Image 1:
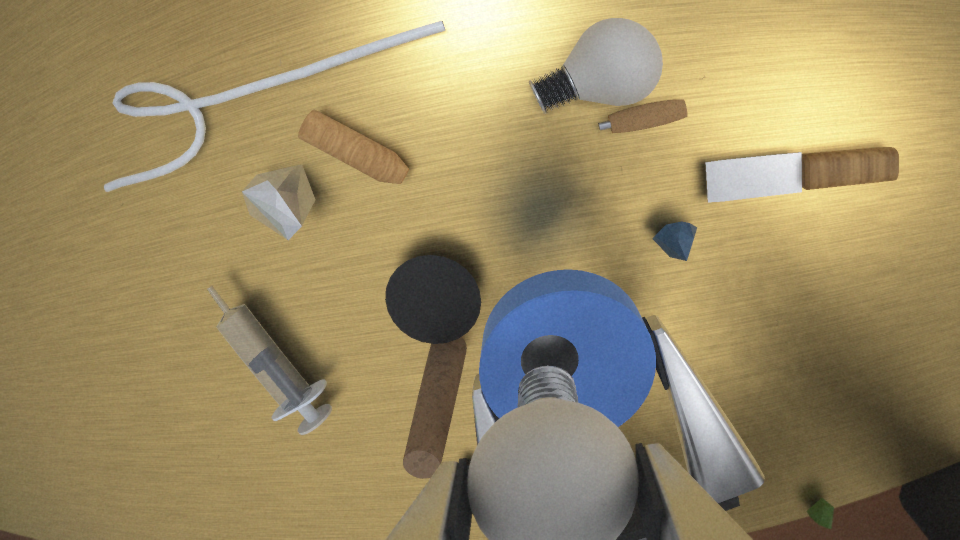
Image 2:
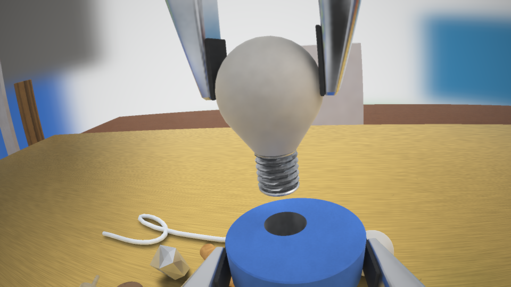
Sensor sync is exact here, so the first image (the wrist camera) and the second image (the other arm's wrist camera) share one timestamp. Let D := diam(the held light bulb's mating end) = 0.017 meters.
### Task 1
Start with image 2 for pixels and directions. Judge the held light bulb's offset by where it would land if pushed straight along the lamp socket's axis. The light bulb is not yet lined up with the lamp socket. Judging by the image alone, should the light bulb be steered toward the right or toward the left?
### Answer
Toward the right
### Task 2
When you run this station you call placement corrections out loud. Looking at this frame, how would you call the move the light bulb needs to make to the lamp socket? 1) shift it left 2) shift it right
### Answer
2
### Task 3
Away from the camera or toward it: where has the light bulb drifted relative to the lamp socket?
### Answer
Away from it
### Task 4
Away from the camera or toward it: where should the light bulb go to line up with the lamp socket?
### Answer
Toward it
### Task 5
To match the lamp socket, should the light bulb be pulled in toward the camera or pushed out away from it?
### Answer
Pulled in
